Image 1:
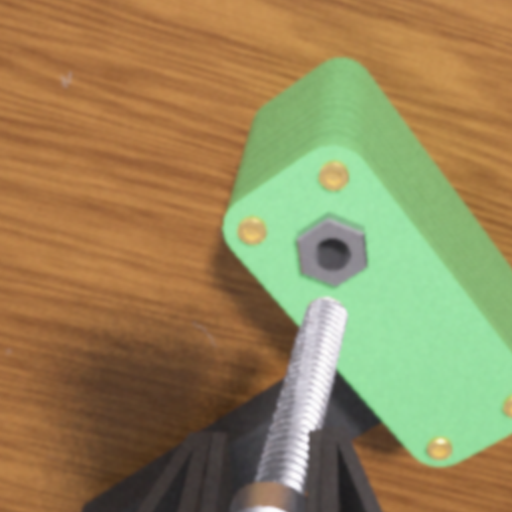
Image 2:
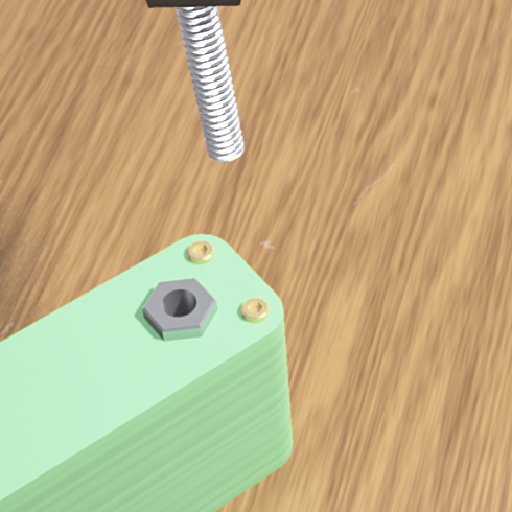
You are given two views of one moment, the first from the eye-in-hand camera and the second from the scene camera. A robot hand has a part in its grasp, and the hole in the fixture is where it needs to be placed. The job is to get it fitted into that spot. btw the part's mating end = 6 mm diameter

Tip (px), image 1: (326, 313)
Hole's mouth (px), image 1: (332, 254)
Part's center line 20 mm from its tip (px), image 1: (301, 409)
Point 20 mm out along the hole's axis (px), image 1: (327, 314)
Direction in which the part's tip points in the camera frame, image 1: [0.12, -0.60, 0.79]
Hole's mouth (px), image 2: (179, 303)
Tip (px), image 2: (226, 151)
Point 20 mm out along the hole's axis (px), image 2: (166, 231)
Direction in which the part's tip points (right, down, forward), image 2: [0.09, 0.69, 0.72]
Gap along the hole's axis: 39 mm
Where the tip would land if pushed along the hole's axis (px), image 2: (243, 304)
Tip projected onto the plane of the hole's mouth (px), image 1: (336, 192)
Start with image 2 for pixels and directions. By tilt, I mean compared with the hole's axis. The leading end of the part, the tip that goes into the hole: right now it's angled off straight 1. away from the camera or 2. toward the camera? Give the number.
2
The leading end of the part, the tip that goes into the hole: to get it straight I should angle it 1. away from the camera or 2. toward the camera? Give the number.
1
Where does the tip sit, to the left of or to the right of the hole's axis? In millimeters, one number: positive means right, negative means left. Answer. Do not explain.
+11
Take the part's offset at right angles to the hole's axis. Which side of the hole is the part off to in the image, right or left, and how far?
Right, 11 mm
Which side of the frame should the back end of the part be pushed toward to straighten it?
Right
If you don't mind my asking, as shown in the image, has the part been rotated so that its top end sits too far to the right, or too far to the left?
Its top end sits 4° too far to the left.
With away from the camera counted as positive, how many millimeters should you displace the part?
2 mm
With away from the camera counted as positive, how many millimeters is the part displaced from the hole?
-2 mm
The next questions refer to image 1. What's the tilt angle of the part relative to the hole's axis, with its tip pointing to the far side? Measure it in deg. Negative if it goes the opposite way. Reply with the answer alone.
-5
